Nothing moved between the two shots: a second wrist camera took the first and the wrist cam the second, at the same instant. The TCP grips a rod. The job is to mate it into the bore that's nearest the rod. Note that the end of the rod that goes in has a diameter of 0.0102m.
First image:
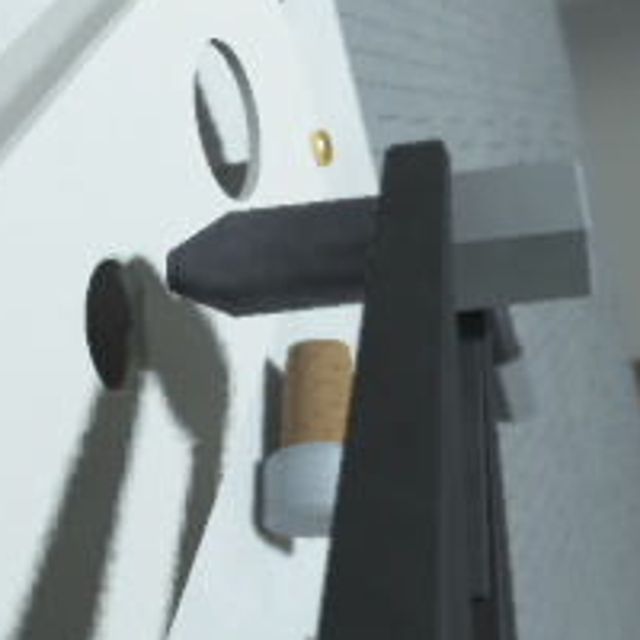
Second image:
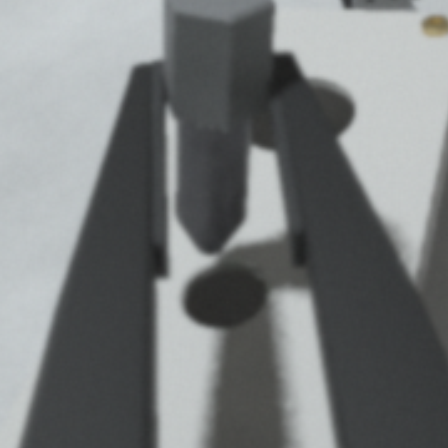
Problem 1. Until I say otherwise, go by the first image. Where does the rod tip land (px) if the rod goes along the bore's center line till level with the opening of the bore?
[123, 280]
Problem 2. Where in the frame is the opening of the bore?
[119, 323]
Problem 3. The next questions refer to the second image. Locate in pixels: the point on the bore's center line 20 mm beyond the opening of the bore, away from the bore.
[200, 187]
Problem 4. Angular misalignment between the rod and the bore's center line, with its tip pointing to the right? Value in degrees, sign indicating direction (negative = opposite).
-12
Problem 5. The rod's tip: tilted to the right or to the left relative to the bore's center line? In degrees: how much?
12 deg left
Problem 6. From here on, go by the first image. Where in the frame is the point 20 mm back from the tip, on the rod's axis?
[371, 248]
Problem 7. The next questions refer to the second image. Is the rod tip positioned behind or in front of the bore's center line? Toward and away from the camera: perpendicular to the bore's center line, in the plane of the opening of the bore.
behind
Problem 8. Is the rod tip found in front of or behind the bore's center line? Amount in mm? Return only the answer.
4.3 mm behind
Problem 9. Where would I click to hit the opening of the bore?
[224, 292]
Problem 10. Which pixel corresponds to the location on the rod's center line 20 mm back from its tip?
[214, 131]
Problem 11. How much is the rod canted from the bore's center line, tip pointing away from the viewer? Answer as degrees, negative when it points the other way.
-2
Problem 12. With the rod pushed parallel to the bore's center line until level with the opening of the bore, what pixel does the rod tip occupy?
[215, 272]
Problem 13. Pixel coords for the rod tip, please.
[209, 246]
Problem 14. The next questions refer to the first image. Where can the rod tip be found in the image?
[171, 270]
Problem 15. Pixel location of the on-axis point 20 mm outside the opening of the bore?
[312, 288]
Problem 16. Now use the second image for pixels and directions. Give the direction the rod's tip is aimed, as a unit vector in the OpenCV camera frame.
[-0.04, 0.88, 0.48]
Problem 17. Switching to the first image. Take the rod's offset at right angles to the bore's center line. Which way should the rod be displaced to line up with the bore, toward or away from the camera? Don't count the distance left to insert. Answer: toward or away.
toward
